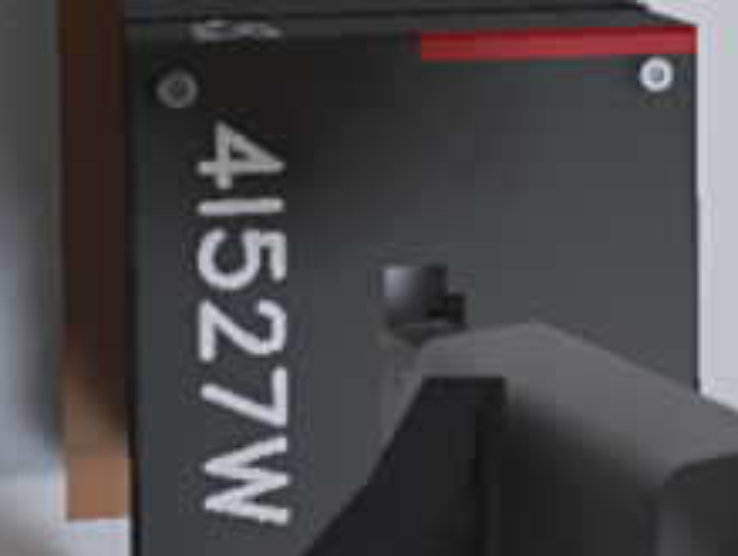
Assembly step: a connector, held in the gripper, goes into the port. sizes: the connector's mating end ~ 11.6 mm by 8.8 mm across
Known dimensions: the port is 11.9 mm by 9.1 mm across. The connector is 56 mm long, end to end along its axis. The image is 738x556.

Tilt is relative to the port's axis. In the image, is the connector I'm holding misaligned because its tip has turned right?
No
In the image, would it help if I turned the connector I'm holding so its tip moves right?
Yes
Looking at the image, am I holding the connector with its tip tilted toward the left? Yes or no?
Yes
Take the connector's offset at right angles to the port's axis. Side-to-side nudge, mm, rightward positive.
5.1 mm
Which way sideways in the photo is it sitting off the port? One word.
left
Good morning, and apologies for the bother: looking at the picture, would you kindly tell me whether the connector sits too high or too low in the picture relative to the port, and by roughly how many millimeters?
Too high, by 2.0 mm
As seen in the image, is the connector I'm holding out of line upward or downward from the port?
upward
